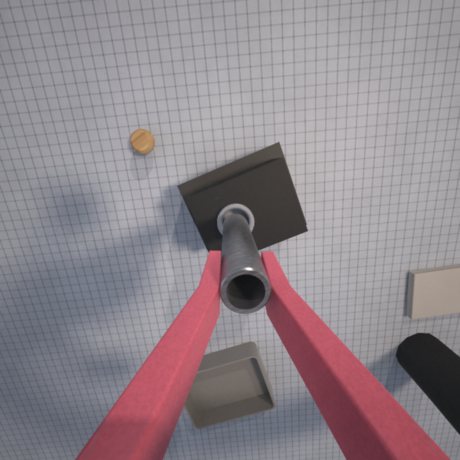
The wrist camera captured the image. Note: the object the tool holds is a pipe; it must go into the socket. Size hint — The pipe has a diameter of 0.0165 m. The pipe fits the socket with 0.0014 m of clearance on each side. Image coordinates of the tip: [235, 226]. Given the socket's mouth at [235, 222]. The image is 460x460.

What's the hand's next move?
It's lined up and straight, so slide it straight in.
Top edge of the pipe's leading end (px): [235, 213]
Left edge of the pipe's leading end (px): [223, 226]
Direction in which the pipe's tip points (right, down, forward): [-0.02, -0.27, 0.96]
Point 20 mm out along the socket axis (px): [237, 230]

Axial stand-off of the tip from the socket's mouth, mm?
Unclear when looking along the axis: about 0 to 11 mm. A side view would help.
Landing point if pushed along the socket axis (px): [235, 222]
